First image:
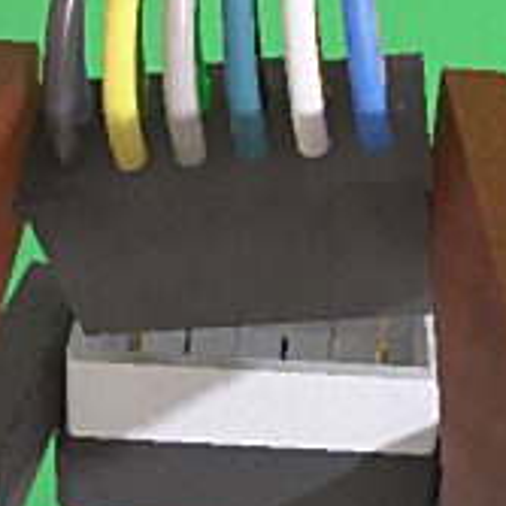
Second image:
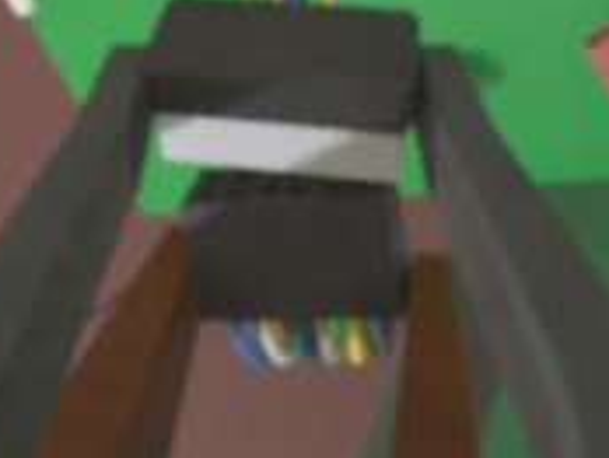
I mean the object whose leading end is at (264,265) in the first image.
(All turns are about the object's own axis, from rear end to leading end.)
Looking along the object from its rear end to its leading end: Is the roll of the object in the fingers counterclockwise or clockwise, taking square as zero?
Counterclockwise
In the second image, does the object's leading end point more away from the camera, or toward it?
Toward
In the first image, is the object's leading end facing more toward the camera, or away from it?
Away
